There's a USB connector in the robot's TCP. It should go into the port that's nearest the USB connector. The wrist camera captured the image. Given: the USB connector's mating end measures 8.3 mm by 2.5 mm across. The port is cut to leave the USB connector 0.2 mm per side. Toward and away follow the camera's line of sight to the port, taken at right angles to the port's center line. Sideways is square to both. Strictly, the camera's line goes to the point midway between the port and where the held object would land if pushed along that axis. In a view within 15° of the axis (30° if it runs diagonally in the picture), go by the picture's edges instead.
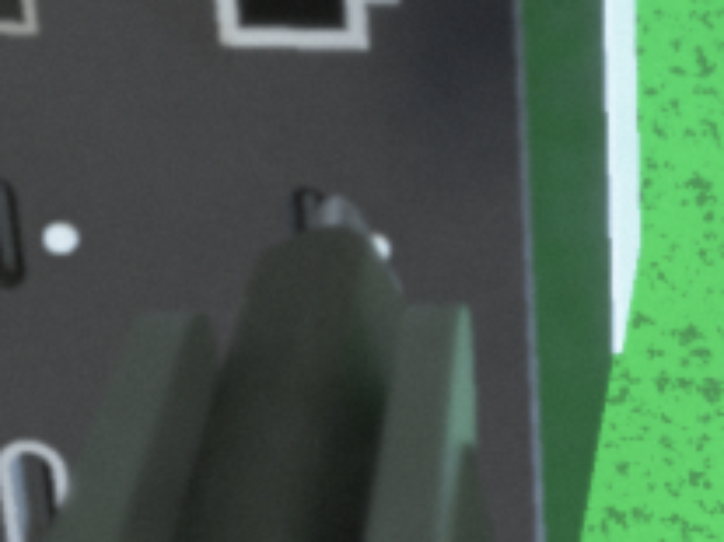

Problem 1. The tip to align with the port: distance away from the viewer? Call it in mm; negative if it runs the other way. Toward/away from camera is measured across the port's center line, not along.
6.7
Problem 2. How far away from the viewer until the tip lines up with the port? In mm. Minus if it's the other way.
6.7
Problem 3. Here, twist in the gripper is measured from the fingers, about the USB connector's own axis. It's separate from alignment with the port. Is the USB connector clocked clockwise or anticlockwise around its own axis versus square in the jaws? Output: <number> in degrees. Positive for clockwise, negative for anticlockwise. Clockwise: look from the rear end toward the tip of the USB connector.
-23
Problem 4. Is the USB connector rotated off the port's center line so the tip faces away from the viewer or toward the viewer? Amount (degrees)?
3° away
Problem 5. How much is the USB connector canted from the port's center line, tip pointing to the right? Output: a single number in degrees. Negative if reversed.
-6
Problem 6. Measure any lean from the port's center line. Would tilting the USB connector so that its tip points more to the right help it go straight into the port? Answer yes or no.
yes
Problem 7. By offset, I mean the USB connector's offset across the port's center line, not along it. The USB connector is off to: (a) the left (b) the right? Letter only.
b
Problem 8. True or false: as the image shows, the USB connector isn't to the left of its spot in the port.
True
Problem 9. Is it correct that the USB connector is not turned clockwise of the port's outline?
Yes
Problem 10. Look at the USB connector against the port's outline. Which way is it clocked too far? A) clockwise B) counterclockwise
B
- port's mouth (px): (310, 245)
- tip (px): (359, 251)
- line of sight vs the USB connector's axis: 33°
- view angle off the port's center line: 36°
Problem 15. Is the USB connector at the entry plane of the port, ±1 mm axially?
no
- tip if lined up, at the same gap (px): (278, 316)
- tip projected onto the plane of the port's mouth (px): (387, 182)
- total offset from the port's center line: 7.4 mm
